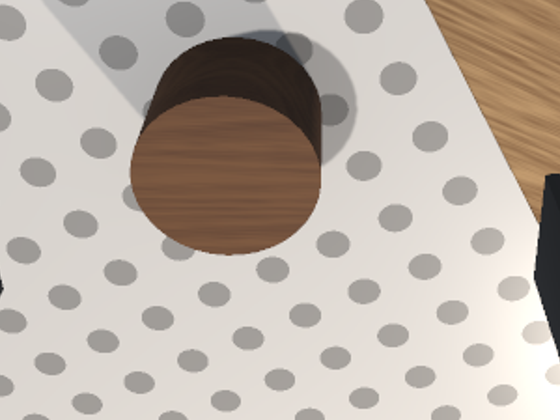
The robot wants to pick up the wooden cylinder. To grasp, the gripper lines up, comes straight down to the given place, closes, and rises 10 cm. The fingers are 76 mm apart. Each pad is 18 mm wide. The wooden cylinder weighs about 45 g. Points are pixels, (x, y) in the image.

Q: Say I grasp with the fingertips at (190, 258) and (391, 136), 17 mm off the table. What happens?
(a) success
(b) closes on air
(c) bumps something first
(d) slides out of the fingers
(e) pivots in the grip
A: d
